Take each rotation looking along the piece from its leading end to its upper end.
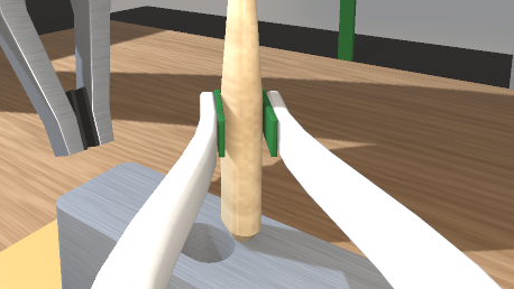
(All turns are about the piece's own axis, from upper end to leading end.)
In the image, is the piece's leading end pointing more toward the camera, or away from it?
away
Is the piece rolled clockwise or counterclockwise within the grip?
clockwise
